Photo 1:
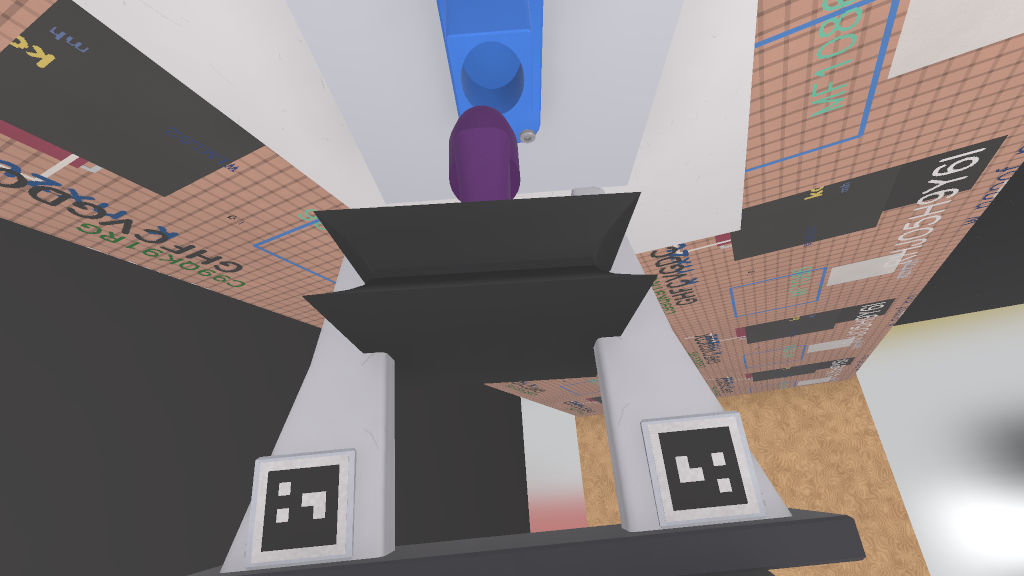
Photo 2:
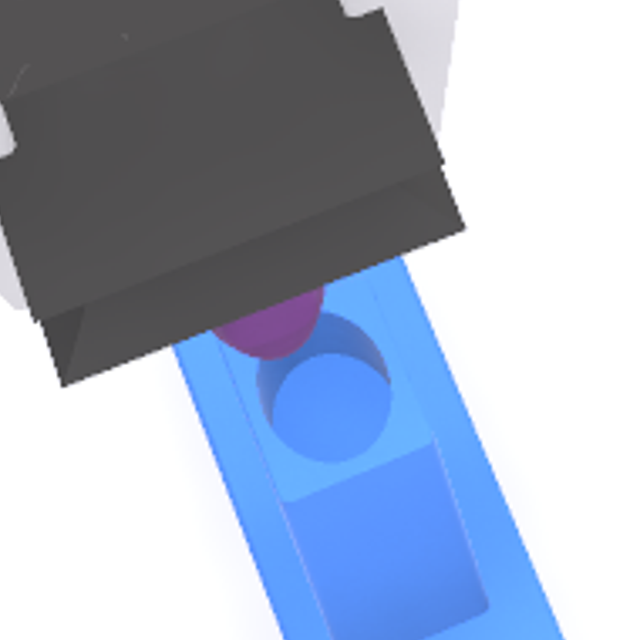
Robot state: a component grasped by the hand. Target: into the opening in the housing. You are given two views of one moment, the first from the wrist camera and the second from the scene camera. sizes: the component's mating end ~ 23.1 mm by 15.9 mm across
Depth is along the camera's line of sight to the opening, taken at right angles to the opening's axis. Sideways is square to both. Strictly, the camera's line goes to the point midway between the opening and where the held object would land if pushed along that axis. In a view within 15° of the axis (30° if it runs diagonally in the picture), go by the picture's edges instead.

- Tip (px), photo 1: [483, 136]
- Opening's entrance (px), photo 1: [492, 81]
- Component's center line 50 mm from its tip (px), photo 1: [491, 339]
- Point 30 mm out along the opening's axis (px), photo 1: [499, 176]
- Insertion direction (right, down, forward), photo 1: [-0.06, -0.91, 0.41]
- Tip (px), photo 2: [263, 296]
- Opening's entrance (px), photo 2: [324, 386]
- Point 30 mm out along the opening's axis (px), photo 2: [276, 254]
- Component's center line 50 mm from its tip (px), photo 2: [174, 60]
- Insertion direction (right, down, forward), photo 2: [0.05, 0.66, 0.75]
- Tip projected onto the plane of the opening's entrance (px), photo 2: [295, 382]
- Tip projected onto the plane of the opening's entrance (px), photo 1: [480, 75]
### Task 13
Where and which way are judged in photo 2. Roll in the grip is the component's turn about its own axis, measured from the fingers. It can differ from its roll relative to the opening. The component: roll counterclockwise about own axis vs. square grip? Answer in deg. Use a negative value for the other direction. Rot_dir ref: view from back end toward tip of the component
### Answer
-1
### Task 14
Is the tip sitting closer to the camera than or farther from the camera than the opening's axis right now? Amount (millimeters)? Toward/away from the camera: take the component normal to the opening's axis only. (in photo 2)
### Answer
Farther, 2.1 mm
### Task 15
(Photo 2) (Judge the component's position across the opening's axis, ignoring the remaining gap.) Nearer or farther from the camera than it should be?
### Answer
farther
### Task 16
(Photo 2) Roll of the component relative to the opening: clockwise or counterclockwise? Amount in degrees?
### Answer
Clockwise, 1°
